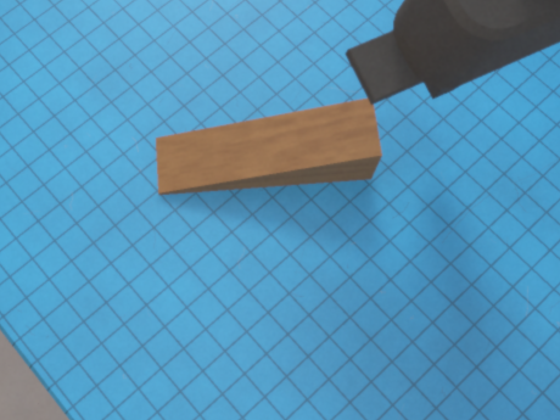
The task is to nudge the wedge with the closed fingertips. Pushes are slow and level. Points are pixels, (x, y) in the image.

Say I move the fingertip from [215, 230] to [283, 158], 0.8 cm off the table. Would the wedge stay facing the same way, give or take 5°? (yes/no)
no
